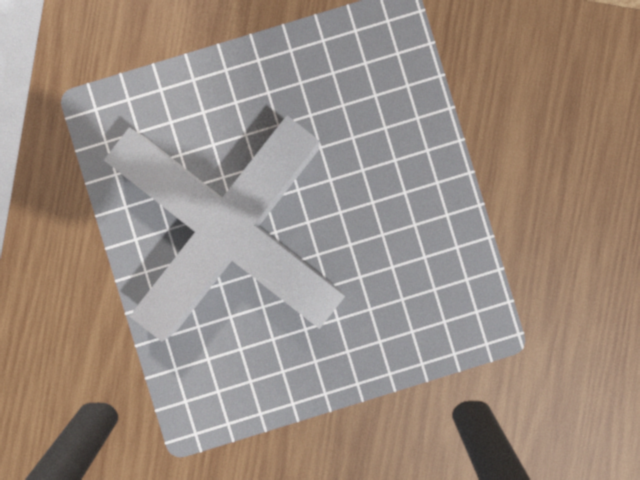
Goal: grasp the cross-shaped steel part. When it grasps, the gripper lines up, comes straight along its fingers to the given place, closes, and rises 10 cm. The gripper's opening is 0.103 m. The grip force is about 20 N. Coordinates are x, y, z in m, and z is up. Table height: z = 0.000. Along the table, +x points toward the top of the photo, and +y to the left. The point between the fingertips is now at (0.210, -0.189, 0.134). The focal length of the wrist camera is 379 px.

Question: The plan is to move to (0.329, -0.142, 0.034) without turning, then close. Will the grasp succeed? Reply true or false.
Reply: false
